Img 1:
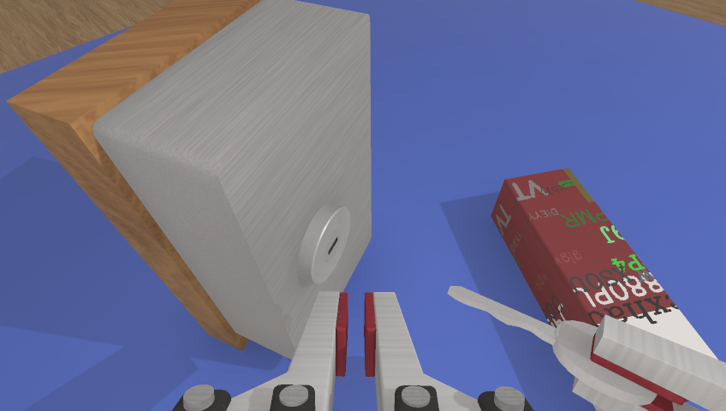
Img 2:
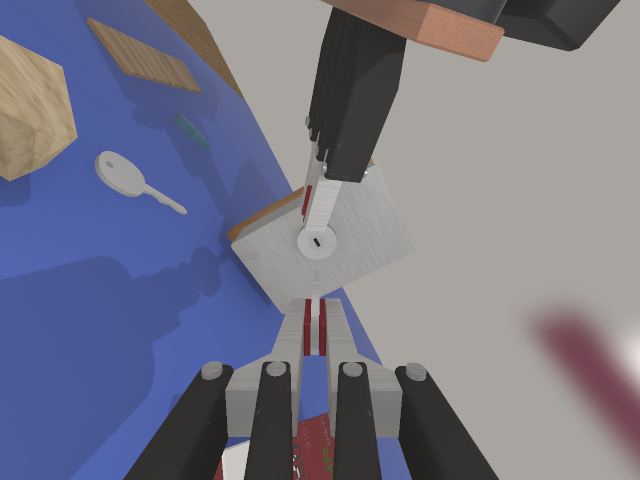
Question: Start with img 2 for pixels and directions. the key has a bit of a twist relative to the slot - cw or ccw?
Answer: cw
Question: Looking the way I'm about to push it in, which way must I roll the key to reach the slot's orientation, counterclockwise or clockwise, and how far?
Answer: Counterclockwise, 30°.
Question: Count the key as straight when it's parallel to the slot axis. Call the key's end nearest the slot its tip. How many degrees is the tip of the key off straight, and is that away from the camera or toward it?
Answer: 5°, away from the camera
